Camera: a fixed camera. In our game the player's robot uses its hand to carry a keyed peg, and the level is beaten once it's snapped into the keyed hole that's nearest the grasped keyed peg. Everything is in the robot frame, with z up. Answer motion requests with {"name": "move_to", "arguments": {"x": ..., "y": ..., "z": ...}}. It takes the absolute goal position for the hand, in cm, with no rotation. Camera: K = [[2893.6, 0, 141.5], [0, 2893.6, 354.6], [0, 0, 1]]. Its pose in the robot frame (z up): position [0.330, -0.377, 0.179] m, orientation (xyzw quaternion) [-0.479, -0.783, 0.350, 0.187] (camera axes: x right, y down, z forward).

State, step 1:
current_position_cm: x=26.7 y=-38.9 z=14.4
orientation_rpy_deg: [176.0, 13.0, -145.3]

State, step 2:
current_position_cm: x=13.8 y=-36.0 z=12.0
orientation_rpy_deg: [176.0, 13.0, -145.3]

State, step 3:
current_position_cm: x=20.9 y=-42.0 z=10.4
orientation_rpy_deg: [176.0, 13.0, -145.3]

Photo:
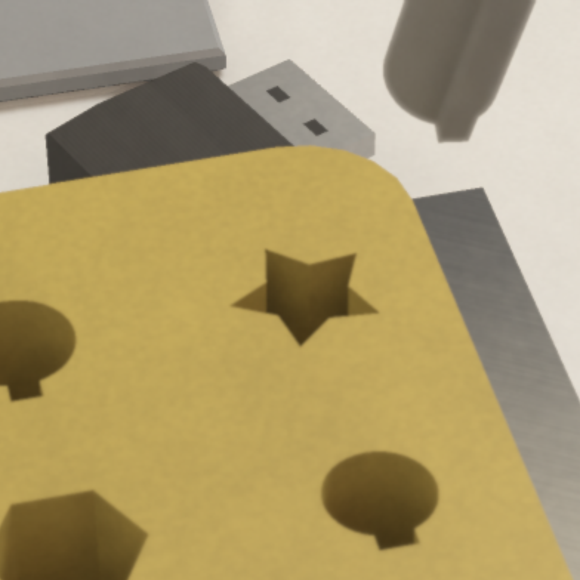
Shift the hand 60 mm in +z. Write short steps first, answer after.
Now at x=20.9 y=-42.0 z=10.4
Move by x=0.0 y=0.0 z=6.0
x: 20.9 + 0.0 = 20.9
y: -42.0 + 0.0 = -42.0
z: 10.4 + 6.0 = 16.4
Final answer: {"name": "move_to", "arguments": {"x": 20.9, "y": -42.0, "z": 16.4}}
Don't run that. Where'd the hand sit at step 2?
x=13.8 y=-36.0 z=12.0
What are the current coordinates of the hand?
x=20.9 y=-42.0 z=10.4
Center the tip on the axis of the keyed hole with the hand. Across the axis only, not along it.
{"name": "move_to", "arguments": {"x": 21.1, "y": -42.3, "z": 10.4}}
